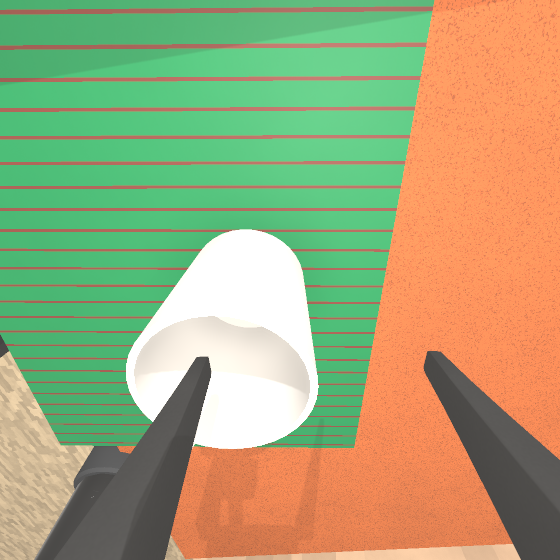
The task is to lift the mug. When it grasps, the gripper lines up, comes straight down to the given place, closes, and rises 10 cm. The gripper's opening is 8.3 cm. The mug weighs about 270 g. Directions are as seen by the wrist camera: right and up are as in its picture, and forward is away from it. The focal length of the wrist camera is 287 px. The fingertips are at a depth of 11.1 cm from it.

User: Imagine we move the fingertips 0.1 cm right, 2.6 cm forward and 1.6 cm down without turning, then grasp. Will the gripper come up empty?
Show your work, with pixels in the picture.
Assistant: Open fingertips: [224, 381] and [399, 377]
Their height above the table: 9.7 cm
Way in: clear.
The fingers overlap it by 0.8 cm from their tips.
Width at the pads: 0.4 cm
Once gripped, the pads press on it head-on.
Weight: about 270 g
Center of mass: [236, 322], 4.4 cm horizontally from the middle of where it's gripped
The pads can hold that.
Answer: No.
